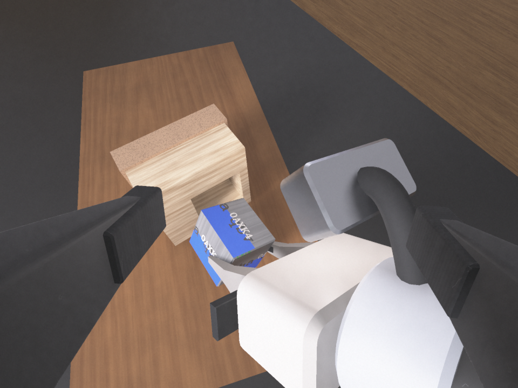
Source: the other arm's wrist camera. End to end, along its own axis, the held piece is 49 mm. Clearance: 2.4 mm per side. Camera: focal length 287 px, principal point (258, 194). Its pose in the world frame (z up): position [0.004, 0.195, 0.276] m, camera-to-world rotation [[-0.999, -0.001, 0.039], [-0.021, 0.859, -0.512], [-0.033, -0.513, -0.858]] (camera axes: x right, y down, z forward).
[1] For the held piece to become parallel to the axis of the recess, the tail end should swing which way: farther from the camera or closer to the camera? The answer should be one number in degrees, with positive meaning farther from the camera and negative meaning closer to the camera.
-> -1.6
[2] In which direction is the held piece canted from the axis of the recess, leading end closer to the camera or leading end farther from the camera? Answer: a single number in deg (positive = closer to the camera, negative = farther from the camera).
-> 1.6
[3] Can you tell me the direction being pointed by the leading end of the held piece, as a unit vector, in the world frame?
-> [0.59, -0.81, 0.02]
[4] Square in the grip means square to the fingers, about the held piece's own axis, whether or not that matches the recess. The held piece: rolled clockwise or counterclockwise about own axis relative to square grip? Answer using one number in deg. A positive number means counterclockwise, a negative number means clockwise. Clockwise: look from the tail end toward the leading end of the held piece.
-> 0.0
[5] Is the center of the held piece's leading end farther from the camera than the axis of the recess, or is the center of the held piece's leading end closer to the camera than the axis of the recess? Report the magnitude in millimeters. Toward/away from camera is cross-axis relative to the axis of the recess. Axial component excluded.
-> closer, 5.3 mm
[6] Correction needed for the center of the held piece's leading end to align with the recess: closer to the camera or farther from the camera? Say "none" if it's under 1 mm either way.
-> farther
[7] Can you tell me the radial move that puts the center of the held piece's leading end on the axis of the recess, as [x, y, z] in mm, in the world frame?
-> [-11.0, -7.7, -3.6]
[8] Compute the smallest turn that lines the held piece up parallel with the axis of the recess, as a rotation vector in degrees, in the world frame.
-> [1, 1, -1]
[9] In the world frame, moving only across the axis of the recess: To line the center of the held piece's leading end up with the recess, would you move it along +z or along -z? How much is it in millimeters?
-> -z, 3.6 mm
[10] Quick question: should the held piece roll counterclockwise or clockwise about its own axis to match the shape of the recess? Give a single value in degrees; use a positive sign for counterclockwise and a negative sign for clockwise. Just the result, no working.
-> 28.0
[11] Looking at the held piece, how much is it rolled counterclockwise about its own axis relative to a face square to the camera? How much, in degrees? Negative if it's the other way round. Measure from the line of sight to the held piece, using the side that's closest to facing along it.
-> -34.5
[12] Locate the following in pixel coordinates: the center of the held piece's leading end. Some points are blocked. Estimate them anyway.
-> (215, 218)
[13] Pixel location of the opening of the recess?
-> (219, 199)
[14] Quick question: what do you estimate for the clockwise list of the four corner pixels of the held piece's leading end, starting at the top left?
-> (201, 209), (241, 198), (227, 226), (190, 239)
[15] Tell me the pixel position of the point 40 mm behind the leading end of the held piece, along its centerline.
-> (240, 254)
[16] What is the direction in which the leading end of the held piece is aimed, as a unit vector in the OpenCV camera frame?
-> [-0.57, -0.71, 0.42]
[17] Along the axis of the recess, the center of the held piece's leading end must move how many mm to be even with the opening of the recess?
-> 17.7 mm
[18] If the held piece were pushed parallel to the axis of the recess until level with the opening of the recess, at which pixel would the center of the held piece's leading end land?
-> (206, 204)
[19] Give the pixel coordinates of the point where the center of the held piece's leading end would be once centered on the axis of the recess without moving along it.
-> (229, 213)
